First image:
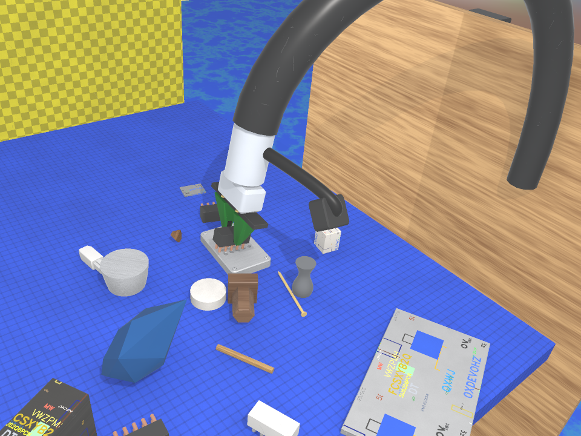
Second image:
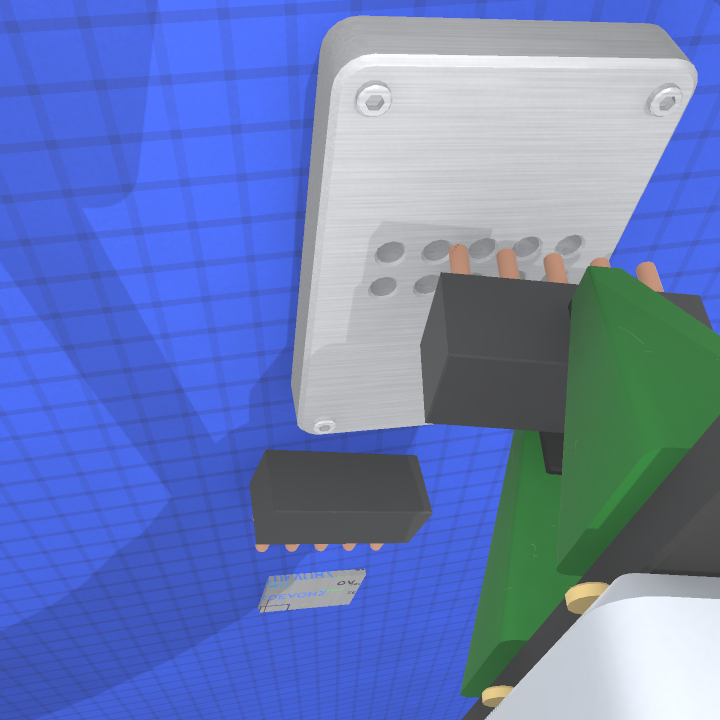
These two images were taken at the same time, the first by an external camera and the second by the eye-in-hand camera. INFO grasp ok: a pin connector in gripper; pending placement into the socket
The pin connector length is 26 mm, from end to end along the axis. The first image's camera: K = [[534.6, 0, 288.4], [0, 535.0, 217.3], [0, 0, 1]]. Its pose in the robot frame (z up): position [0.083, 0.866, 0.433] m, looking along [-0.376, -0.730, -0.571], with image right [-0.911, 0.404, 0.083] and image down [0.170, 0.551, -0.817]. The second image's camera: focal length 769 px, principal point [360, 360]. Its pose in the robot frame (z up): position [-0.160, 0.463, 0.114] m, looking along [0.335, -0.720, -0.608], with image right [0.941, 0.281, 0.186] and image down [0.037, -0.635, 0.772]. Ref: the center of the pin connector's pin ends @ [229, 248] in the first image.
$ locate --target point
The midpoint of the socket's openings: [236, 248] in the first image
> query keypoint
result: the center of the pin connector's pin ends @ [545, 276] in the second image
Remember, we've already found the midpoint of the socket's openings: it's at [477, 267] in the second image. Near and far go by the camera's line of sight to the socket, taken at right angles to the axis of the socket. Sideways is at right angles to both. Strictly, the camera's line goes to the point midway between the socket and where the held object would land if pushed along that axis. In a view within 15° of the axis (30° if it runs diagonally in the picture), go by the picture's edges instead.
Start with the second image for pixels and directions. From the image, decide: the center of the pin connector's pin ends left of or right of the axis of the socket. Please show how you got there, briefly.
Leading end at [545, 276], socket at [477, 267]
Gap along the axis ≈ 5.0 mm
Pushed straight in, it lands at [535, 256]
Its miss has a component of 58.2 px right
Scale that way ≈ 5.92 px/mm
Offset = 58.2 / 5.92 = 9.8 mm
Final answer: right

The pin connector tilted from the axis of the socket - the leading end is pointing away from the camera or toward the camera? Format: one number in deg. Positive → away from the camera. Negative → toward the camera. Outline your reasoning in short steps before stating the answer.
If it were straight, the pin connector would be seen about 51° from end-on
It's seen about 46° from end-on
Its rear end leans 51 - 46 = 5° toward the camera, so its leading end points away from the camera
Final answer: 5

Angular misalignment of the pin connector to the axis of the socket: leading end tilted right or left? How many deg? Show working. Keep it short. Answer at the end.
Leading end at [545, 276]
20 mm back along its center line: [565, 369]
If it were straight, that would be at [588, 368]
The difference has a component of 22.0 px left
At about 6.72 px/mm, that's 22.0 / 6.72 = 3.3 mm
Its rear end leans asin(3.3 / 20) = 9° that way, so its leading end points right
Final answer: 9 degrees right

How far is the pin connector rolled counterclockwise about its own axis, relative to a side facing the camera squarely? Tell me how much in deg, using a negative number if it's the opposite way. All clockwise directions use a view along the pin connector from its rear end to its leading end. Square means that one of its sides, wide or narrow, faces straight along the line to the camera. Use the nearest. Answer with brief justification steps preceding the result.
Across its leading end, its midline runs from [444, 267] to [644, 285]
Square to the camera, that would run from [444, 299] to [652, 252]
So it's rolled about 26° clockwise
Final answer: -26
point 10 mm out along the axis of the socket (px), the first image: [236, 241]
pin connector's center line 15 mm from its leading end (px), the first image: [231, 237]
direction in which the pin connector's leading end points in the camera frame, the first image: [-0.23, 0.86, 0.46]
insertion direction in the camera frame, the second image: [-0.19, -0.77, 0.61]
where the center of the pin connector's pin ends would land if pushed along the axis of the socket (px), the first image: [229, 251]

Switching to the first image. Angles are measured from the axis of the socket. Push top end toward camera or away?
toward

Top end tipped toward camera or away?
away
